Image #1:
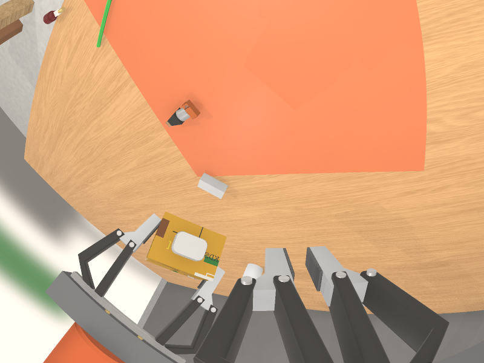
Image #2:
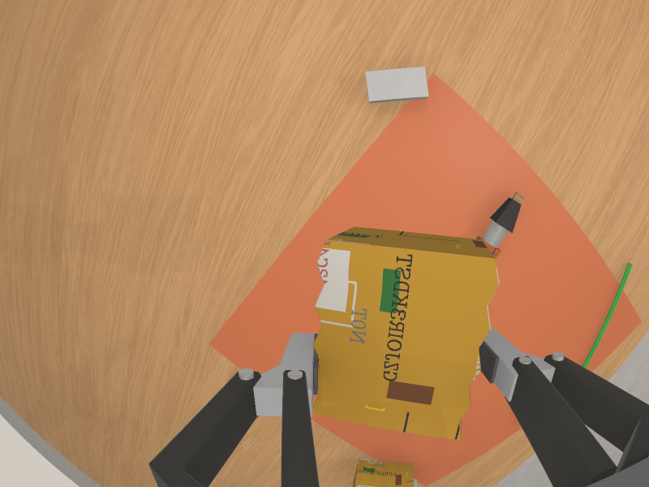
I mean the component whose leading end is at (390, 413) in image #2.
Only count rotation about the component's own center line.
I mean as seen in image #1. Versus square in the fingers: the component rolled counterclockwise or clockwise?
Counterclockwise
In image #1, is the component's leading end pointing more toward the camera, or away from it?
Toward
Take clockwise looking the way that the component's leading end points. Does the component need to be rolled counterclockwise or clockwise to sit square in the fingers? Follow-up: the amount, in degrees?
19° counterclockwise
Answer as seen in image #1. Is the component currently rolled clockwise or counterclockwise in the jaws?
Counterclockwise
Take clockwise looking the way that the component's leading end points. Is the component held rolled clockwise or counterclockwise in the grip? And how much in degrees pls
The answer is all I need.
19° clockwise
